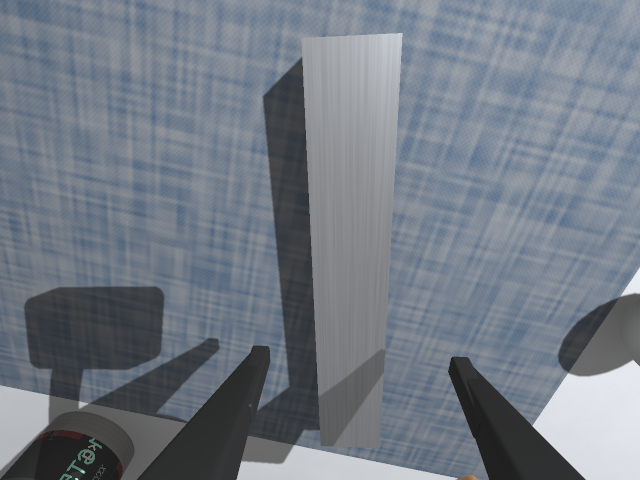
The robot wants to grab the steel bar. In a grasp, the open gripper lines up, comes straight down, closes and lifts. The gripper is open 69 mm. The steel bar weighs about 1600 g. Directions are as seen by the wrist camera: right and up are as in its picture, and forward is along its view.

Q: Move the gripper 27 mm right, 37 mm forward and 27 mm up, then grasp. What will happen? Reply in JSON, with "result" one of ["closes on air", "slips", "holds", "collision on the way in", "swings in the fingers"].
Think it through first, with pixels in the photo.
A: Open fingertips: (335, 275) and (475, 282)
Their height above the table: 15 mm
Way in: a finger hits the steel bar at (321, 296).
Answer: {"result": "collision on the way in"}
